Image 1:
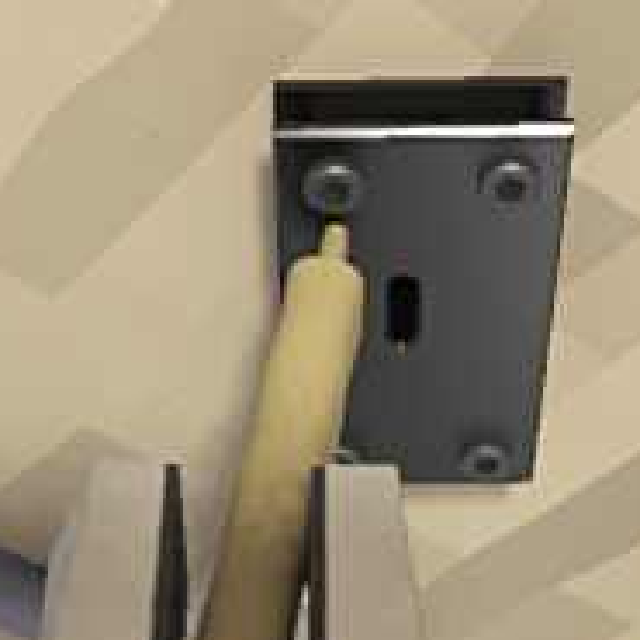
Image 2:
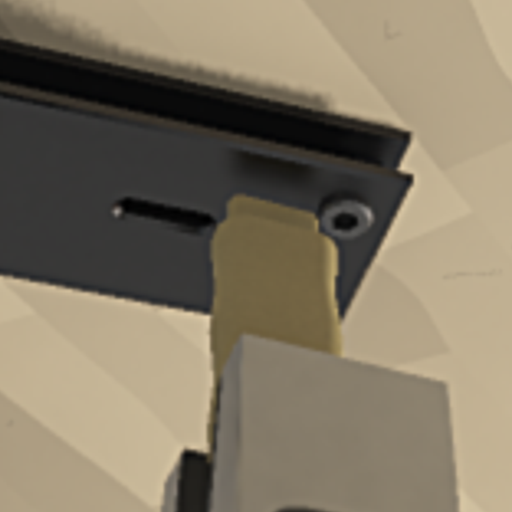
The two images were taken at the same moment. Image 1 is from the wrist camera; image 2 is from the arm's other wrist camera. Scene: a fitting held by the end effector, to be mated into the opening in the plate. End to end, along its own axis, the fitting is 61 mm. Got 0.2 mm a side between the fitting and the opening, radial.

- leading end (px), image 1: (335, 259)
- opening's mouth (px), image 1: (403, 313)
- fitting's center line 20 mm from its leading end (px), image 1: (297, 424)
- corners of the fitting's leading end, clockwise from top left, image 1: (326, 223), (348, 226), (345, 293), (324, 290)
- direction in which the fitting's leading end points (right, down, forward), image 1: [0.18, -0.73, 0.66]
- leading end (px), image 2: (273, 211)
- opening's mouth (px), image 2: (165, 216)
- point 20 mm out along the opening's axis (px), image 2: (151, 374)
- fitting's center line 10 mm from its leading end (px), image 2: (274, 276)
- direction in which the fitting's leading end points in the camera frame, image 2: [-0.05, -0.64, 0.76]
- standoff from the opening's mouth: 0.2 cm
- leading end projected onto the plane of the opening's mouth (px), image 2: (273, 194)
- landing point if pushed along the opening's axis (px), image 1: (335, 242)
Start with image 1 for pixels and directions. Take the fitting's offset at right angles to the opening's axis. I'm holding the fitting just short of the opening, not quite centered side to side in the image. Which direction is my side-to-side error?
Leftward.
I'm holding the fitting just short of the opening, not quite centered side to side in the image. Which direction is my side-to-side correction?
Rightward.
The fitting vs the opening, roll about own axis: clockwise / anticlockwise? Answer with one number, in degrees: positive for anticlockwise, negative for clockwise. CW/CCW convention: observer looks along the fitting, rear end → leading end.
-2
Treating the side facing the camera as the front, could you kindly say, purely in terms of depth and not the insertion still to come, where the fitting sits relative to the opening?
In front of it
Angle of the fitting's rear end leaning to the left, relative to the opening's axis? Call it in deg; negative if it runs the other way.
9
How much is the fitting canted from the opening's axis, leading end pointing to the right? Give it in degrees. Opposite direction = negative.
9
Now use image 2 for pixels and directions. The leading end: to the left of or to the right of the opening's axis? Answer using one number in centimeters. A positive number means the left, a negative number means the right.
-1.1
